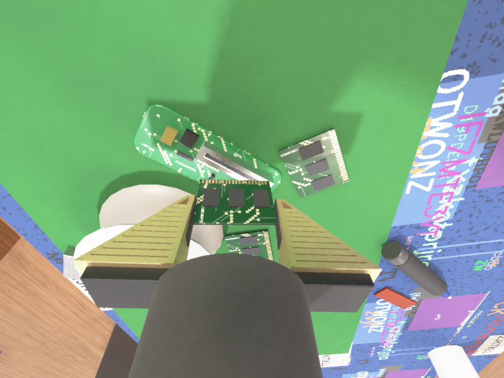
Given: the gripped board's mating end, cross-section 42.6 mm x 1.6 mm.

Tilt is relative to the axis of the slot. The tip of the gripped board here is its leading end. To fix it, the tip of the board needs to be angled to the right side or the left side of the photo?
It needs to be angled to the right side.
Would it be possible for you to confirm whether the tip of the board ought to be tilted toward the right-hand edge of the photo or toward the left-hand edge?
It ought to be tilted toward the right-hand edge.
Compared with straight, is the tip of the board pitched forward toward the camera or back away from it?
The tip is pitched forward toward the camera.
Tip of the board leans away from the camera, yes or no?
No
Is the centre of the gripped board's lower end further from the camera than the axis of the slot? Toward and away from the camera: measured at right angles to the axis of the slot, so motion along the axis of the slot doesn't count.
yes
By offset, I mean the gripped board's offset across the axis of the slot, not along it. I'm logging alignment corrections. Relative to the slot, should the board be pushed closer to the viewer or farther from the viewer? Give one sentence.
It should be pushed closer to the viewer.
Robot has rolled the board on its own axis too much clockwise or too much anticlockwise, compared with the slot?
anticlockwise
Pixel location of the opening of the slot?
(236, 171)
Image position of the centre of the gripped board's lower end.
(235, 180)
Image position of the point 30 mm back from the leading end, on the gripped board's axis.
(235, 216)
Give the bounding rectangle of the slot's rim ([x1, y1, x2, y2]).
[204, 153, 266, 187]
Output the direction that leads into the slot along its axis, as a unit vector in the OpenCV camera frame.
[-0.02, -0.62, 0.78]
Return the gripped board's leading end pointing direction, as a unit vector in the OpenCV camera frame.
[-0.06, -0.65, 0.76]
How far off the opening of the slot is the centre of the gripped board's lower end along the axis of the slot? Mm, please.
5.6 mm
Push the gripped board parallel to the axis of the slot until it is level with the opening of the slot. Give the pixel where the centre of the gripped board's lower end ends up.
(235, 175)
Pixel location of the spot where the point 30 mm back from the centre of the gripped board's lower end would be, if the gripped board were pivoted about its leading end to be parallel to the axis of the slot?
(233, 214)
